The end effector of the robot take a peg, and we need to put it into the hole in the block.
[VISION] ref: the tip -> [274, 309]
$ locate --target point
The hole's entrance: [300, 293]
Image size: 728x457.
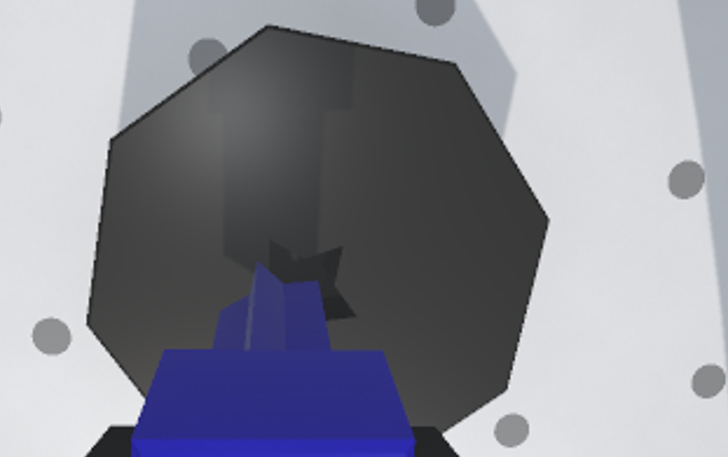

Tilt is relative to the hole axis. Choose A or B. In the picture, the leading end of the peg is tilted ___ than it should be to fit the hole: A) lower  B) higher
B
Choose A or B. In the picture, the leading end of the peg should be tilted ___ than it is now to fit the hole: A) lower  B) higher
A
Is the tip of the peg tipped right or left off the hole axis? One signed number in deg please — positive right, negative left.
+3
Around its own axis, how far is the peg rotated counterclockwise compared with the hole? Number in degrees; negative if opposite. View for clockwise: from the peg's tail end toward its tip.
-13
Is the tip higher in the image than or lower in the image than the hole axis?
Lower
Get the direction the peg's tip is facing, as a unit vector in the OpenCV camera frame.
[-0.03, -0.32, 0.95]
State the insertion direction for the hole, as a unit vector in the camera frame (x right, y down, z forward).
[-0.08, -0.26, 0.96]
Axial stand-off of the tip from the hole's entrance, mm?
Unclear from nearly end-on: roughly 0 to 21 mm. A side view would help.
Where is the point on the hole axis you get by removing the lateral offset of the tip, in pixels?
[305, 305]
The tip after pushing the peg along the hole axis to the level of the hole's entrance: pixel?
[271, 297]
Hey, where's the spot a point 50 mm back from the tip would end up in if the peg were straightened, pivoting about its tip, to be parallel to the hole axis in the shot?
[291, 379]
